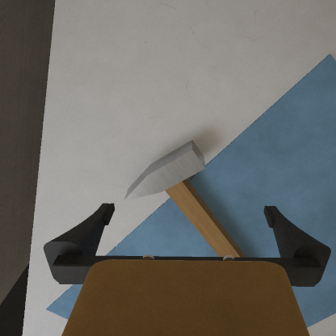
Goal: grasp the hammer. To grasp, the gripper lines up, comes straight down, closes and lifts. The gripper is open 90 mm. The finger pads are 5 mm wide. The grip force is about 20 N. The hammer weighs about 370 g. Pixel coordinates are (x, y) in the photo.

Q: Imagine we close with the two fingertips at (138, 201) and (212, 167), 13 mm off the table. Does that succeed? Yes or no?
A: Yes
